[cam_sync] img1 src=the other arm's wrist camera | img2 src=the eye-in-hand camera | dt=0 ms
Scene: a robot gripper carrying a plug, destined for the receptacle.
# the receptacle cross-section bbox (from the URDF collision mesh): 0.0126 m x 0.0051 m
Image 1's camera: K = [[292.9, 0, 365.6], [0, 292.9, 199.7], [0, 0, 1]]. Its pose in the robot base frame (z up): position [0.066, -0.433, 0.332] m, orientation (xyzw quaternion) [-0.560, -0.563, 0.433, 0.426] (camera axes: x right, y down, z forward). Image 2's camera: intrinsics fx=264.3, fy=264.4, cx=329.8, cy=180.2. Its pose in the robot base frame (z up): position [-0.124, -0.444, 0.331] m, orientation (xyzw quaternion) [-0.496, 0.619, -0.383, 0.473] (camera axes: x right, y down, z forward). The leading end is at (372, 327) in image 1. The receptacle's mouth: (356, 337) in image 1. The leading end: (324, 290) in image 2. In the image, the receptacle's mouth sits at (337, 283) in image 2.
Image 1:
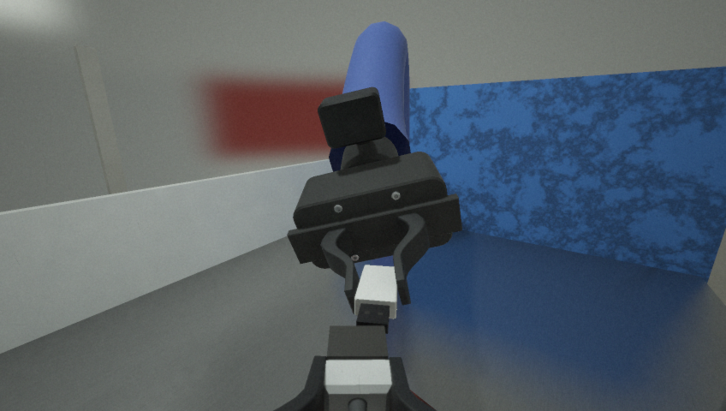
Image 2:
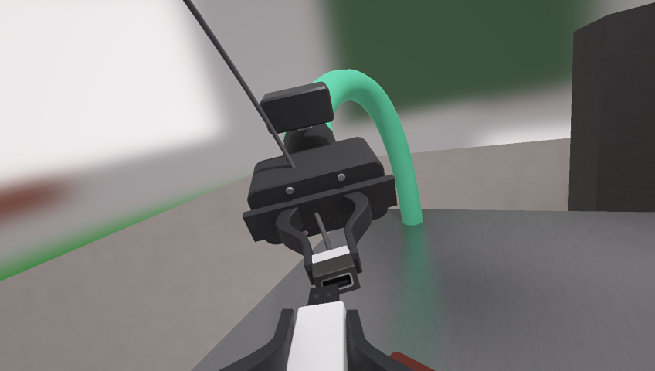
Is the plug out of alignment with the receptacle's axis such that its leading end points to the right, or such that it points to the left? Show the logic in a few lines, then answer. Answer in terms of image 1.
Leading end at (372, 327)
30 mm back along its center line: (378, 286)
If it were straight, that would be at (368, 279)
The difference has a component of 10.2 px to the right
At about 2.13 px/mm, that's 10.2 / 2.13 = 4.8 mm
Its back end leans asin(4.8 / 30) = 9° that way, so its leading end points to the left
Answer: left
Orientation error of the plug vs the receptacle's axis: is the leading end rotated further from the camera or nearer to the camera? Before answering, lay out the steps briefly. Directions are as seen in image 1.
Leading end at (372, 327)
30 mm back along its center line: (378, 286)
If it were straight, that would be at (368, 279)
The difference has a component of 7.1 px further from the camera
At about 1.78 px/mm, that's 7.1 / 1.78 = 4.0 mm
Its back end leans asin(4.0 / 30) = 8° that way, so its leading end points nearer to the camera
Answer: nearer
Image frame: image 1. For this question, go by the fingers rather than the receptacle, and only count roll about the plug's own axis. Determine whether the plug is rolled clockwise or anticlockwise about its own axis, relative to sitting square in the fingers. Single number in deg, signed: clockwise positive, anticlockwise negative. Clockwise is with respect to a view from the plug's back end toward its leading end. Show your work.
Across its leading end, its midline runs from (356, 326) to (388, 329)
Square in the fingers, that would run from (356, 329) to (387, 325)
So it's rolled about 14° anticlockwise
Answer: -14
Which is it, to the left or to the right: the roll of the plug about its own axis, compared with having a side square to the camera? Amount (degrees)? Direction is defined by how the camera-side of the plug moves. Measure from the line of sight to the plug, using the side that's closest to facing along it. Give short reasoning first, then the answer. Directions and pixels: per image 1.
Across its leading end, its midline runs from (356, 326) to (388, 329)
Square to the camera, that would run from (356, 324) to (387, 330)
So it's rolled about 7° to the left
Answer: left, 7 deg
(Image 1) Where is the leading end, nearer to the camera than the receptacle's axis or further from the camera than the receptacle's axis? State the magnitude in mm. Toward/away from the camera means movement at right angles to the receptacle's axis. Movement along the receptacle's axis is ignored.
nearer, 0.4 mm
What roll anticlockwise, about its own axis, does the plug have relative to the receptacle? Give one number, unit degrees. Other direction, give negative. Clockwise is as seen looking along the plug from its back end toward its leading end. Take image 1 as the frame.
-2
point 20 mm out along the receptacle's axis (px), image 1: (356, 300)
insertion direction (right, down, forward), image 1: [0.04, 0.35, -0.94]
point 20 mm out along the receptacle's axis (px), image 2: (343, 312)
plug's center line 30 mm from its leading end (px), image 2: (318, 356)
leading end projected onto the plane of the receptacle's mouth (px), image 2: (324, 285)
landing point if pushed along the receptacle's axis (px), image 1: (372, 336)
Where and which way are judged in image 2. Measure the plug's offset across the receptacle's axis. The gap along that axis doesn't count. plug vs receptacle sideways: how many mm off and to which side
5.7 mm, left
